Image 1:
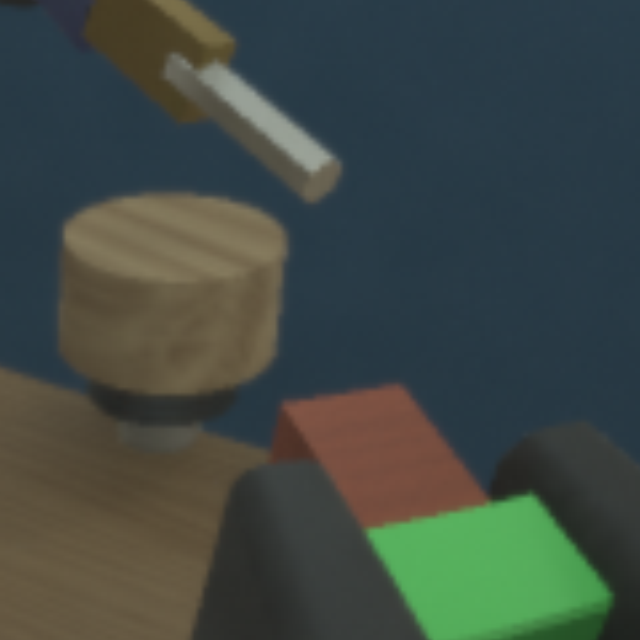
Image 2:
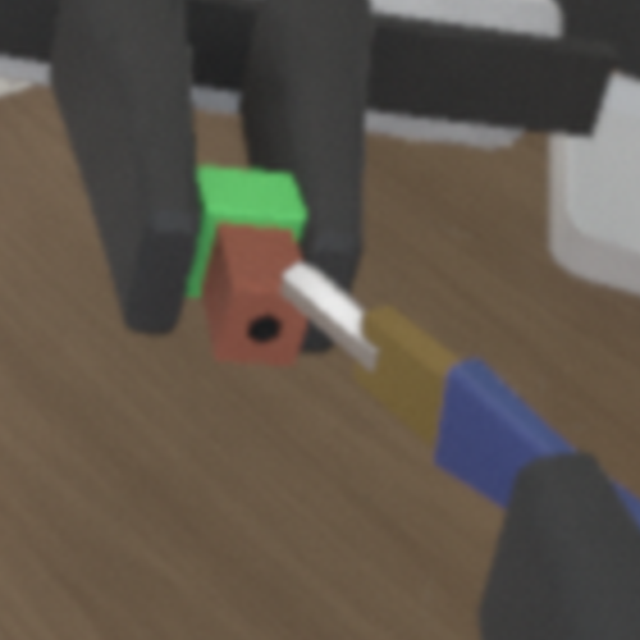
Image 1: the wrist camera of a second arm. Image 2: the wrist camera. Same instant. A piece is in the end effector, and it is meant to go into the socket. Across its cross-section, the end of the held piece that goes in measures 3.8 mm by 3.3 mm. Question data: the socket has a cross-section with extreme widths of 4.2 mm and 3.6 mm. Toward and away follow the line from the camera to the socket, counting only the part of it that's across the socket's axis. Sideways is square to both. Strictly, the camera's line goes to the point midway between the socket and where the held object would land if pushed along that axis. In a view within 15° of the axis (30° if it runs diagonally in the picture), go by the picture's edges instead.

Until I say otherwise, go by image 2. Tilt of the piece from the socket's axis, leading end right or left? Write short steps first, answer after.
Leading end at [297, 280]
30 mm back along its center line: [492, 440]
If it were straight, that would be at [367, 497]
The difference has a component of 137.8 px right
At about 13.56 px/mm, that's 137.8 / 13.56 = 10.2 mm
Its rear end leans asin(10.2 / 30) = 20° that way, so its leading end points left
=> Left
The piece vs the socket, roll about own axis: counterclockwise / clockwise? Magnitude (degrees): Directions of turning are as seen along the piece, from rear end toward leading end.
Can't tell exactly from this view: probably between 12° clockwise and 18° counterclockwise. A closer look or another angle would help.
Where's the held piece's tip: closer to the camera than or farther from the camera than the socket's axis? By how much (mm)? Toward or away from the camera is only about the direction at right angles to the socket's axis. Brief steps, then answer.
Image 2: leading end at [297, 280], socket at [264, 329]
Image 1: leading end at [322, 180], socket at [327, 450]
Let g be the gap along the axis, d the offset away from image 2's camera, and s the offset to the right in image 2
s ≈ 4.3 mm
In image 2 it looks -3.5 mm out along the axis: 0.6 g + 0.8 d - 0.02 s = -3.5
In image 1 it looks 15.2 mm out along the axis: 0.74 g - 0.3 d + 0.6 s = 15.2
Solving: g = 11.8 mm, d = -13.1 mm
=> 13.1 mm closer
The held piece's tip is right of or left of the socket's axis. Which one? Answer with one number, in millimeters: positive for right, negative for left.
4.3
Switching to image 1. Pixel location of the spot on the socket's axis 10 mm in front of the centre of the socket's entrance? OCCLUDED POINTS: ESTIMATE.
[270, 364]
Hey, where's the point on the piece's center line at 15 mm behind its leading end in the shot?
[189, 67]
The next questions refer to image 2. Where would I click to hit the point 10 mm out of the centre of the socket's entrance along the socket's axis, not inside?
[280, 387]
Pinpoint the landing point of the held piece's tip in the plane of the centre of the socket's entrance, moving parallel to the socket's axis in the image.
[276, 217]
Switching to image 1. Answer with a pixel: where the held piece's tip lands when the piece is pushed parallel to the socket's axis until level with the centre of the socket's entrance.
[400, 270]
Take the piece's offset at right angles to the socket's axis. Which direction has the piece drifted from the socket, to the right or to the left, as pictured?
It has drifted to the right.
